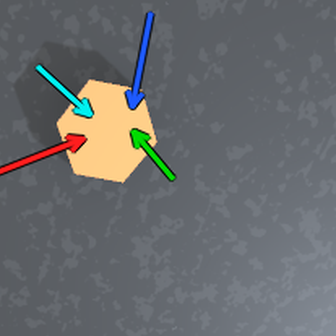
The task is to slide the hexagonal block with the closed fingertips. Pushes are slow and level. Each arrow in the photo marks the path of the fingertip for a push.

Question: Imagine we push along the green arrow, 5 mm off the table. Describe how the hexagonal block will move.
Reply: It slides, and turns counterclockwise by about 15° (seen from above).
